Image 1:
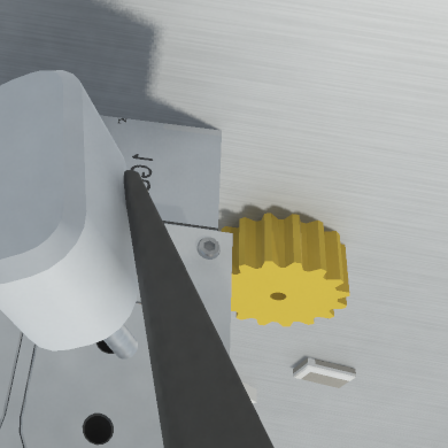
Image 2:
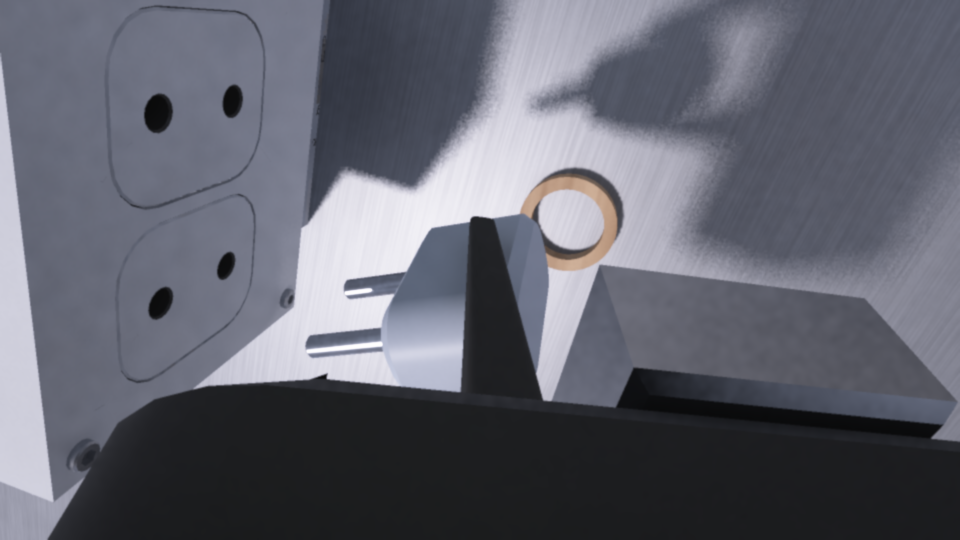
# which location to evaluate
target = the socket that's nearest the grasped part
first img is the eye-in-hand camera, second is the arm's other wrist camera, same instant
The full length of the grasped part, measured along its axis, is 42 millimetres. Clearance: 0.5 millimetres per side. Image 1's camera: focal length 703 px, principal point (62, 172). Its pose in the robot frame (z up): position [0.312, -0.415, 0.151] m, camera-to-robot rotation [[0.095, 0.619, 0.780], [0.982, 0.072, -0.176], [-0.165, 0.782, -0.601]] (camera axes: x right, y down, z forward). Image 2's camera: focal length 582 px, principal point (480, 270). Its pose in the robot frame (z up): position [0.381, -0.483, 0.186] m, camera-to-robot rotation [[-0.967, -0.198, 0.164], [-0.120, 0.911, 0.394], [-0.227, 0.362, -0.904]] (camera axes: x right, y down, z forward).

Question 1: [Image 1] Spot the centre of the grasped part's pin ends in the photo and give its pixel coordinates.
(123, 301)
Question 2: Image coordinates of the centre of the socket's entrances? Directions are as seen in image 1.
(104, 382)
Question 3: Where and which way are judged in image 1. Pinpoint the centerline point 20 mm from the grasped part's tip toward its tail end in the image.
(79, 240)
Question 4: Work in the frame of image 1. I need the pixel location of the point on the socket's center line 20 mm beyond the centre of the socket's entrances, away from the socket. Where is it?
(109, 342)
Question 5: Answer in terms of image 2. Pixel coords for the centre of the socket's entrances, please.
(196, 283)
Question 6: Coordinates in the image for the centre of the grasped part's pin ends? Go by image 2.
(330, 316)
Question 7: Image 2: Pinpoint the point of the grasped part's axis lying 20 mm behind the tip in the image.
(422, 305)
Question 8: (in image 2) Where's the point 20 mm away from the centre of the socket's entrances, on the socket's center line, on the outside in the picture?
(289, 313)
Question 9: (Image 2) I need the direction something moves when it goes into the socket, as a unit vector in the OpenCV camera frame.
[-0.95, -0.29, 0.12]
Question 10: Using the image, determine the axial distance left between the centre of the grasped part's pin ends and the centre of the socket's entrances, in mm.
25.9
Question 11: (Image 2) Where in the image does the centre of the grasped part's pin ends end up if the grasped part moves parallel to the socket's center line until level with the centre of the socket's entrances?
(214, 279)
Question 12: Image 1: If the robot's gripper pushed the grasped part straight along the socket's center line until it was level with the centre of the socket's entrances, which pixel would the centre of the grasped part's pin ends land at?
(114, 357)
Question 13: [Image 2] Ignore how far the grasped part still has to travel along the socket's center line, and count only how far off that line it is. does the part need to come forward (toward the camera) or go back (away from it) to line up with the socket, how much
forward, 5.6 mm
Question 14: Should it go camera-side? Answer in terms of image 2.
Yes.
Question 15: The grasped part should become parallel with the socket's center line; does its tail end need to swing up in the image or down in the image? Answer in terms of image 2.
Down
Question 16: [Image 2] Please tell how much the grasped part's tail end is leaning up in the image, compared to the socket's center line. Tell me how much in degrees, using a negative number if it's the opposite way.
+21.2
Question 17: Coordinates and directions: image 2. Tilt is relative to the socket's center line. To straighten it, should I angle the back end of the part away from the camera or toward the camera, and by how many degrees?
Away from the camera, 14.3 degrees
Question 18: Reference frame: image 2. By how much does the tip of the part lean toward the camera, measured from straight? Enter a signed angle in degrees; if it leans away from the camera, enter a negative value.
-14.3°
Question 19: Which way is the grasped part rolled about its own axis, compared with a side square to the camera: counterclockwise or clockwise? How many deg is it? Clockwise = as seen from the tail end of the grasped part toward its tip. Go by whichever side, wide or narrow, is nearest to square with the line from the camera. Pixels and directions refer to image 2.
33.1° counterclockwise
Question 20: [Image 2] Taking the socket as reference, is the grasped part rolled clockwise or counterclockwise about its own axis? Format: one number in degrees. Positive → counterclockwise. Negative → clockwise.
+10.9
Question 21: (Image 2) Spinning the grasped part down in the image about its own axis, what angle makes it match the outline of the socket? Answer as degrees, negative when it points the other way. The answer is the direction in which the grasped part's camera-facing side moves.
-10.9
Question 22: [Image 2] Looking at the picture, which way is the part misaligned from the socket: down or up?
Up
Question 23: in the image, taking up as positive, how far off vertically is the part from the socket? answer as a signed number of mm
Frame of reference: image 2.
+1.9 mm
